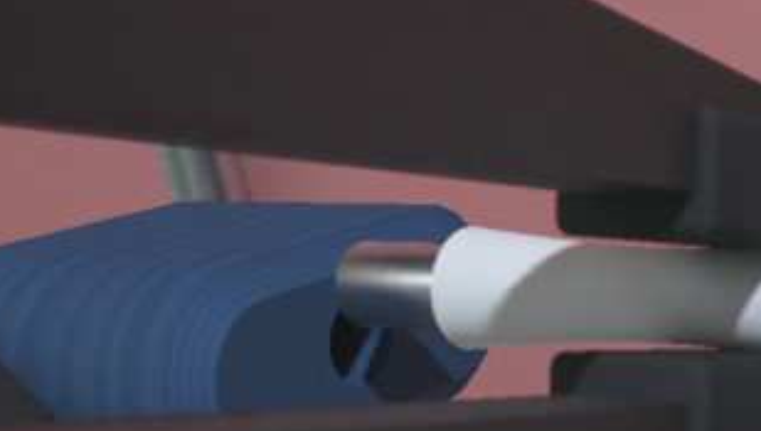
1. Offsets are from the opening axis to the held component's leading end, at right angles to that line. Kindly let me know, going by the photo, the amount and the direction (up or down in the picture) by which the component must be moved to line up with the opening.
Down, 3.9 mm

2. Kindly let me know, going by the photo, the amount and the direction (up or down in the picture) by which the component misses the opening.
Up, 3.9 mm

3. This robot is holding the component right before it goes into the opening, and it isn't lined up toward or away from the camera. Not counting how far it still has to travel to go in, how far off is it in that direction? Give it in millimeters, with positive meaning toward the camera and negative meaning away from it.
+4.1 mm

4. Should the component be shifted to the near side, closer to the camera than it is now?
No

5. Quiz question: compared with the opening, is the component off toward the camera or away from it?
Toward it
